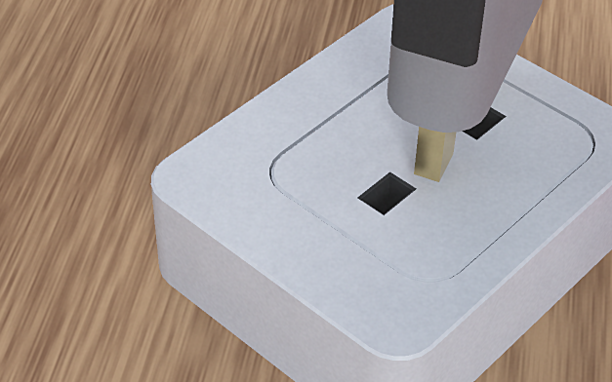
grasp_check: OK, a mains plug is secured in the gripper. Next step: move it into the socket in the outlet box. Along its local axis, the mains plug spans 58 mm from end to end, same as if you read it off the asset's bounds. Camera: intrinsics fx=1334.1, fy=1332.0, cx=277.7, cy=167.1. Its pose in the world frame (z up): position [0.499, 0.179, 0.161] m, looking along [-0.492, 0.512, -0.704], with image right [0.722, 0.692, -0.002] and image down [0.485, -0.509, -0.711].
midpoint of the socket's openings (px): [434, 155]
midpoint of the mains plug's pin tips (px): [457, 119]
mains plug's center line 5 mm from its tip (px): [460, 96]
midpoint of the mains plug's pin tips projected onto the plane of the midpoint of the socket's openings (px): [457, 122]
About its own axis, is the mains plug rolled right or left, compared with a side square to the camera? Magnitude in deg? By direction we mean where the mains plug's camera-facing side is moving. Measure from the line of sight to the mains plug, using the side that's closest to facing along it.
left, 14 deg
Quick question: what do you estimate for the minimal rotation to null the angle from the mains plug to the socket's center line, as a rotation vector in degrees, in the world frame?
[-2, -2, 0]
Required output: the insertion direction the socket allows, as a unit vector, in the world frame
[0.00, 0.00, -1.00]
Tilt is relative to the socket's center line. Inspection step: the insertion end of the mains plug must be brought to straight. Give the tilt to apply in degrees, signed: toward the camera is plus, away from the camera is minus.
3°
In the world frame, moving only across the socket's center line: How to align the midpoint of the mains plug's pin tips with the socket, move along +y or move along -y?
-y
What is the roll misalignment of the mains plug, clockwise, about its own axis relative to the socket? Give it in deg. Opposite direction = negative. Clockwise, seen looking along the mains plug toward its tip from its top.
-19
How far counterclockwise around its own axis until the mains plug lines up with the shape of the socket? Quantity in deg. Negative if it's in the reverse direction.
-19
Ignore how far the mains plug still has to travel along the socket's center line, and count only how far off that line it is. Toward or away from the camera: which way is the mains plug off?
Away from the camera
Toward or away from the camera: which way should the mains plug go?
Toward the camera
